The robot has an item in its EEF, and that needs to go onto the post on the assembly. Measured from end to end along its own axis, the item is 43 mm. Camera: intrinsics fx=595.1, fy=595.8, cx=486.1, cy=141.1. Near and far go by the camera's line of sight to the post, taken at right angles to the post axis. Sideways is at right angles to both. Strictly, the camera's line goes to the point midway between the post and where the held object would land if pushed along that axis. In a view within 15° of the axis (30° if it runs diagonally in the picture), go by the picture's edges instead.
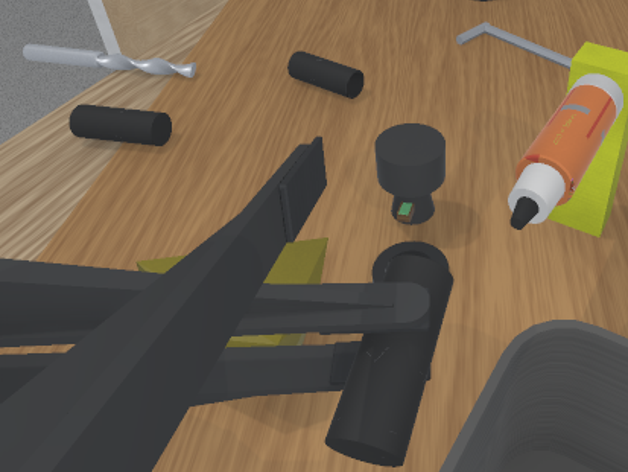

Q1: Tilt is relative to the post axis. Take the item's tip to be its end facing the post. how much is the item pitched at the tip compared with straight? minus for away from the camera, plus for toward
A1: +6°
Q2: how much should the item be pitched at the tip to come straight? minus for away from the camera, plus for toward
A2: -6°
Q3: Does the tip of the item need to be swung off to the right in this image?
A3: Yes.
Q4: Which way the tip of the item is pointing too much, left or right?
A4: It points too much to the left.
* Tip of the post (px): (516, 224)
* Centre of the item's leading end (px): (421, 272)
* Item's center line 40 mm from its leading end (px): (369, 436)
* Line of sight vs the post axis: 48°
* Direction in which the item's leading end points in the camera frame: [0.21, -0.74, 0.64]
